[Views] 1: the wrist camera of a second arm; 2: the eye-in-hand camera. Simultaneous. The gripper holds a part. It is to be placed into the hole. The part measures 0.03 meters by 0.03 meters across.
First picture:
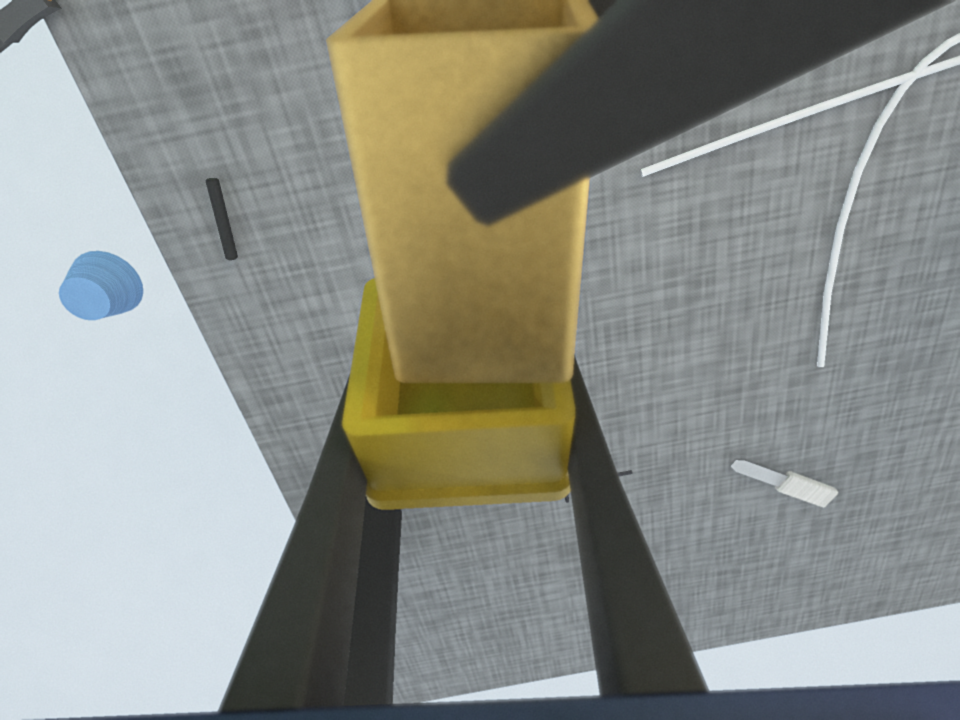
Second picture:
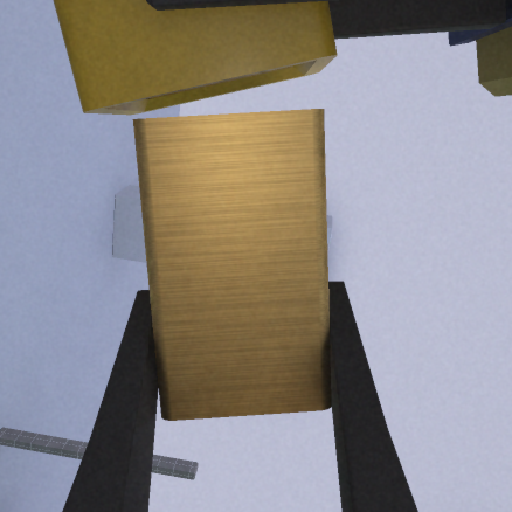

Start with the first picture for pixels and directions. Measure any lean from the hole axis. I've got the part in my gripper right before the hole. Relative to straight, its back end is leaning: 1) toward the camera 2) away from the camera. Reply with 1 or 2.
2

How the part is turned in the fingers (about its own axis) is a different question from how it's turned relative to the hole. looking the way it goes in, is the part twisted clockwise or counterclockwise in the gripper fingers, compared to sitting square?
clockwise

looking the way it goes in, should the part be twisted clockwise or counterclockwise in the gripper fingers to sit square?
counterclockwise

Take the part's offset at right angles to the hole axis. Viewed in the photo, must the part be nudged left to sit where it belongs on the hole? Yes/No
Yes

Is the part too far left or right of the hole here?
right

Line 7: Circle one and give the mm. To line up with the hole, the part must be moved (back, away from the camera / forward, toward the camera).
Back, away from the camera, 1.6 mm

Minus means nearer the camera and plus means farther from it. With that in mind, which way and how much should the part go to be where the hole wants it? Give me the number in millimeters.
+1.6 mm

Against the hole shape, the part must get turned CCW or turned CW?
CCW
